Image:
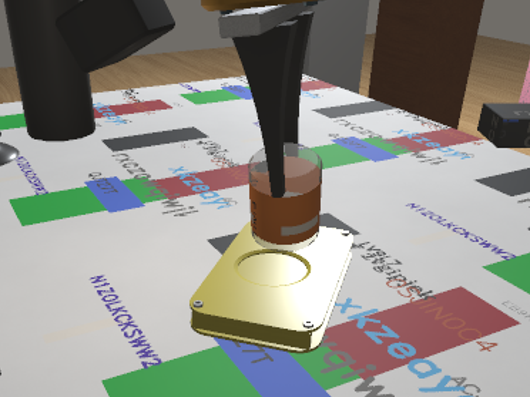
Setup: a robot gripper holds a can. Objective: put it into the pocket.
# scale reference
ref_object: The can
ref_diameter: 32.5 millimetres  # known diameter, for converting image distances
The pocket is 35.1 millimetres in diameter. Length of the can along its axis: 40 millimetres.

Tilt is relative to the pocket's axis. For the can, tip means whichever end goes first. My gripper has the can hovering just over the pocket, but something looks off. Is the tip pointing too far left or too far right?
Too far right.
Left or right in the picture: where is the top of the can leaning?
Left
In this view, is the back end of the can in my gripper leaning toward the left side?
Yes
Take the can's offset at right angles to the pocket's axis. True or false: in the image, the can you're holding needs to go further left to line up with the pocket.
True
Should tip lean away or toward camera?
toward
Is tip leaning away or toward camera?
away
